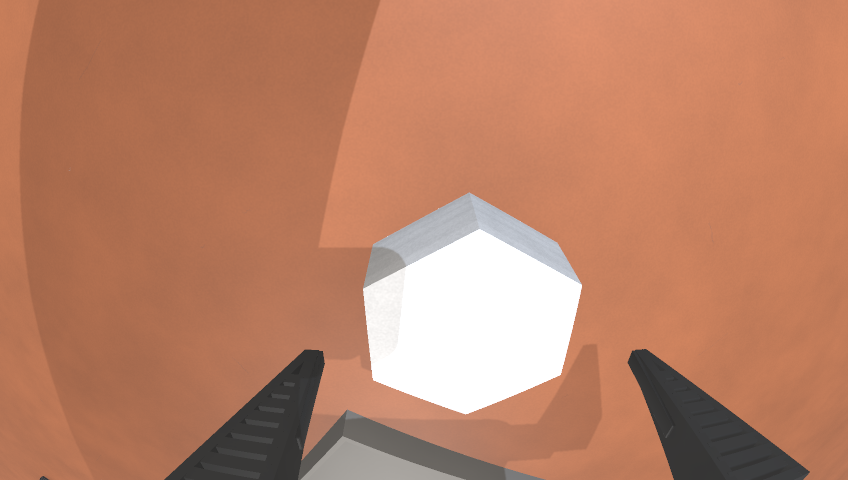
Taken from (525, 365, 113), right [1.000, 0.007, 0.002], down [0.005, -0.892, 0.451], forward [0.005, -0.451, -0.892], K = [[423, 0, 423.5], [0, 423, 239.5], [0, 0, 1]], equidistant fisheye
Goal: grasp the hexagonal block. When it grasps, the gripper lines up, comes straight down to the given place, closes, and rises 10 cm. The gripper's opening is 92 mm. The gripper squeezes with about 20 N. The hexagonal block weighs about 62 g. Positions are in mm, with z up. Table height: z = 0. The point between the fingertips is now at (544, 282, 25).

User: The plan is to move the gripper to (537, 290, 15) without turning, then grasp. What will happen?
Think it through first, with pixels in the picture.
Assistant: Open fingertips: (306, 311) and (607, 315)
Their height above the table: 15 mm
Way in: clear.
The fingers overlap it by 9 mm from their tips.
Width at the pads: 56 mm
Once gripped, the pads press on it head-on.
Weight: about 62 g
Center of mass: (468, 311), 1 mm horizontally from the middle of where it's gripped
The pads can hold that.
Answer: It's held firmly, and lifts cleanly.
